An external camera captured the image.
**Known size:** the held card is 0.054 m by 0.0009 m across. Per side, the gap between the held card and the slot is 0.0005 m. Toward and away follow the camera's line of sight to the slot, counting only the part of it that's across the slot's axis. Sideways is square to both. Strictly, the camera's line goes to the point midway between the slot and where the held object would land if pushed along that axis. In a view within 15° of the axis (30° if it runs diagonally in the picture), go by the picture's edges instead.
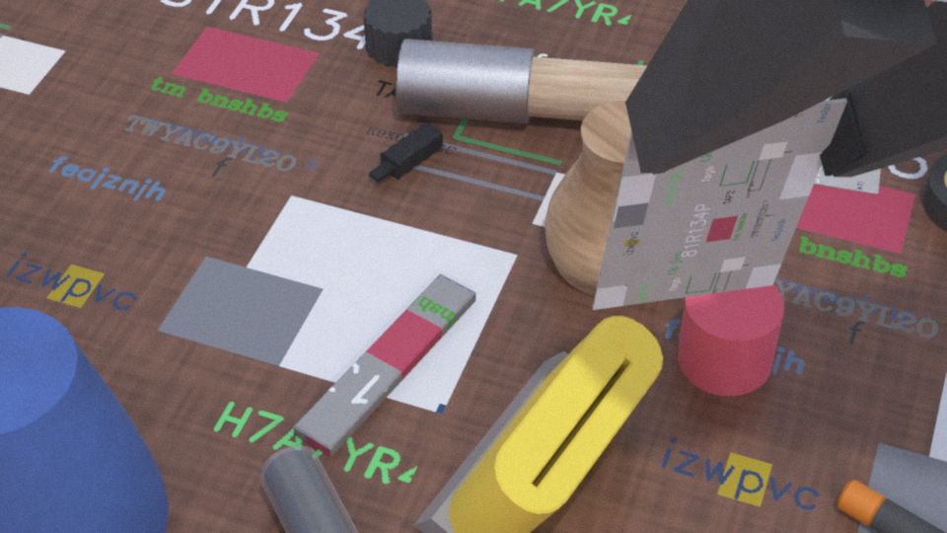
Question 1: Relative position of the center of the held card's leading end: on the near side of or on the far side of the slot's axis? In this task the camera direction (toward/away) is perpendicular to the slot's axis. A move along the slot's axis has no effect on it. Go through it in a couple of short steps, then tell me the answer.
Tip at (683, 296), slot at (583, 419)
Gap along the axis ≈ 37.4 mm
Pushed straight in, it lands at (628, 348)
Its miss has a component of 81.7 px to the far side
Scale that way ≈ 2.73 px/mm
Offset = 81.7 / 2.73 = 29.9 mm
=> Far side
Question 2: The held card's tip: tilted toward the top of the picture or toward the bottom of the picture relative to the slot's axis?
Down
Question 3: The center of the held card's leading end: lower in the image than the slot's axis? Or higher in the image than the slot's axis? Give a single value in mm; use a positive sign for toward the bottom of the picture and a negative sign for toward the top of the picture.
-6.5
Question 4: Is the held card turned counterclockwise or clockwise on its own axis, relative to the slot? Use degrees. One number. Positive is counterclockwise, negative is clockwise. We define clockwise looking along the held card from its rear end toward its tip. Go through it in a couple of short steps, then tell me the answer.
Across its tip, its midline runs from (597, 308) to (767, 284)
Matched to the slot, that would run from (636, 358) to (727, 237)
So it's rolled about 44° clockwise
=> -44
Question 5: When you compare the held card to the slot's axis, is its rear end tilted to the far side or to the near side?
Near side
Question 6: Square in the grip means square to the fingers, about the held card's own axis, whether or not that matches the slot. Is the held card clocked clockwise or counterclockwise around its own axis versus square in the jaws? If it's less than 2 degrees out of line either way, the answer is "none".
Clockwise
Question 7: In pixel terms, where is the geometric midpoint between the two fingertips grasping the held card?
(738, 143)
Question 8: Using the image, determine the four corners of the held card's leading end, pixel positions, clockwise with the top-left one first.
(596, 307), (767, 283), (768, 286), (597, 309)
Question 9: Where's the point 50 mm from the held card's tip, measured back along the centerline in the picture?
(714, 197)
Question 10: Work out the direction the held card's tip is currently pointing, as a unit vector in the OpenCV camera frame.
[-0.05, 0.54, 0.84]
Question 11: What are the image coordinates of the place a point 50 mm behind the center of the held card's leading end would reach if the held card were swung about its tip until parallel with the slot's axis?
(768, 215)
